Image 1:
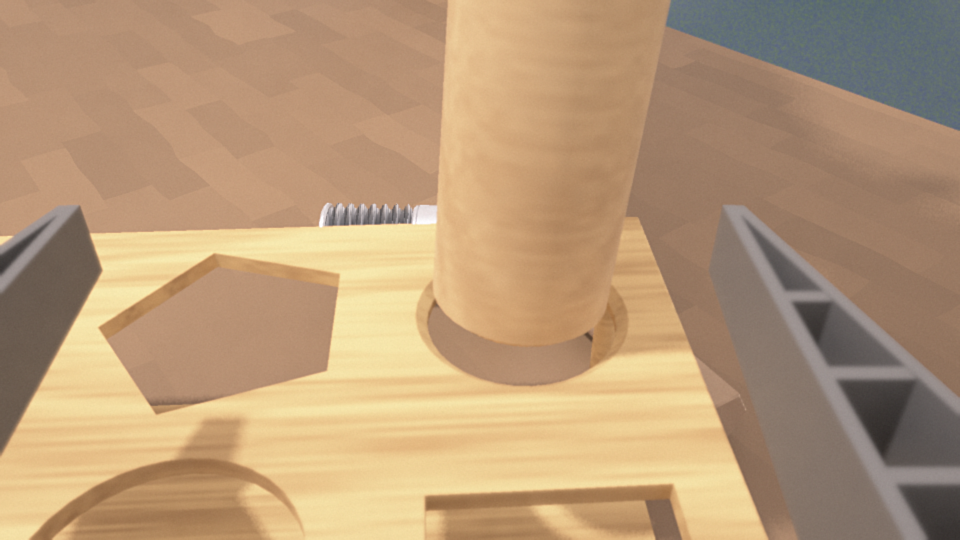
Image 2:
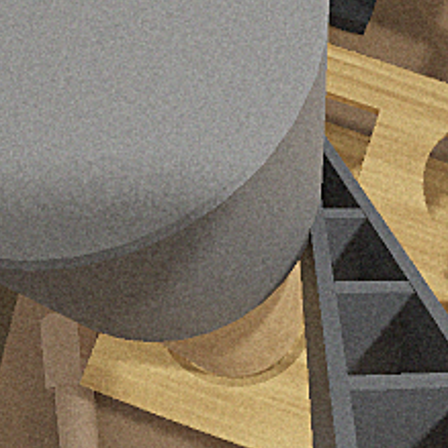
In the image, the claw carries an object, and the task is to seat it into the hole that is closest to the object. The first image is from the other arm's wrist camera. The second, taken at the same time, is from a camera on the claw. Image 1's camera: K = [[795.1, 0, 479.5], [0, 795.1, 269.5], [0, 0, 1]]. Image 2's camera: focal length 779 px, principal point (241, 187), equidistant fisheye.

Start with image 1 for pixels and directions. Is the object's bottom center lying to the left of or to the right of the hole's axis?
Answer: Left
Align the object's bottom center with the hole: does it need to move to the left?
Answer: No
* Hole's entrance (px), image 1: (521, 311)
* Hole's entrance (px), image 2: (235, 306)
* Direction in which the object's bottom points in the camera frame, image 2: [0.08, 0.30, 0.95]
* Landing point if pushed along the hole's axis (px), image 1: (518, 307)
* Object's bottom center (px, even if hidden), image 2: (235, 310)
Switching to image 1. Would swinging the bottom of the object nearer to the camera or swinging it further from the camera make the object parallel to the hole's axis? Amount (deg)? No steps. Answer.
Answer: 2° further
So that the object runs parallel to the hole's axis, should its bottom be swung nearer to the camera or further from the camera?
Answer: Further
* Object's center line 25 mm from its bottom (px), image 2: (224, 291)
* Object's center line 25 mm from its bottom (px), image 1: (535, 173)
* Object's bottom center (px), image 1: (518, 298)
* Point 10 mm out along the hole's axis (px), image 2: (235, 299)
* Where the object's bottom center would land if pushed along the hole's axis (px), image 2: (235, 312)
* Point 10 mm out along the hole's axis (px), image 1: (523, 266)
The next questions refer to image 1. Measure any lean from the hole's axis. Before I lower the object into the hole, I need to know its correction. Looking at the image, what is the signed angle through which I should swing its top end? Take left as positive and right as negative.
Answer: 4°
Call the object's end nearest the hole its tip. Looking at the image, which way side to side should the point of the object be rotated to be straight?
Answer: Right
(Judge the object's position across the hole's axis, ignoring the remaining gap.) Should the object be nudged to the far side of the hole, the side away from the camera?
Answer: No
